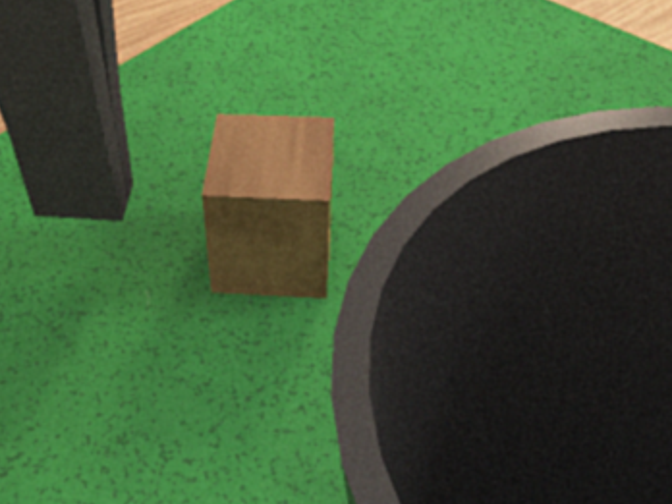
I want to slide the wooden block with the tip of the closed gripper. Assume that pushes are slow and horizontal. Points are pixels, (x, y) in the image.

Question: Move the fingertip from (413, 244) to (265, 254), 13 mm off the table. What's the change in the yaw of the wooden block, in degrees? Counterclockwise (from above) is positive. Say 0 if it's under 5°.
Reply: -34
